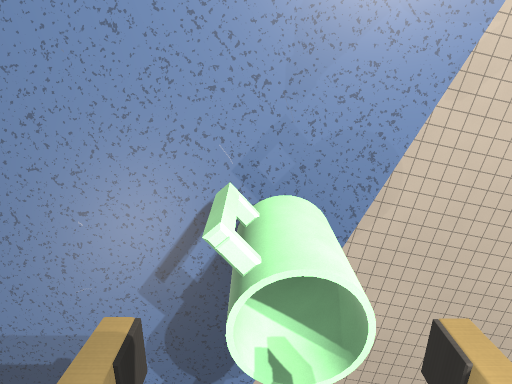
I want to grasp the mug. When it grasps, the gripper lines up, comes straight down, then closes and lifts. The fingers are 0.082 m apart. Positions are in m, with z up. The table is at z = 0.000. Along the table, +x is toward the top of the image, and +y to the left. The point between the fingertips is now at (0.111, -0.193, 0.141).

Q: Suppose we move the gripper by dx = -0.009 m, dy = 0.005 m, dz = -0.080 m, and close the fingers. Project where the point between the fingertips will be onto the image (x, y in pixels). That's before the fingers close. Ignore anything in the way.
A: (261, 243)

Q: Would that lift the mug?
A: No

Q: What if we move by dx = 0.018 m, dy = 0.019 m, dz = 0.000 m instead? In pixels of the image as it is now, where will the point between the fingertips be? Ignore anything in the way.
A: (216, 291)

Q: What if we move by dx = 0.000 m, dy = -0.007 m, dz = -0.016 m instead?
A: (302, 308)

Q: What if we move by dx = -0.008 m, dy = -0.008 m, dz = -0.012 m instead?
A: (305, 335)

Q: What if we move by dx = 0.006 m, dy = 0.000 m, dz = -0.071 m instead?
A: (272, 223)
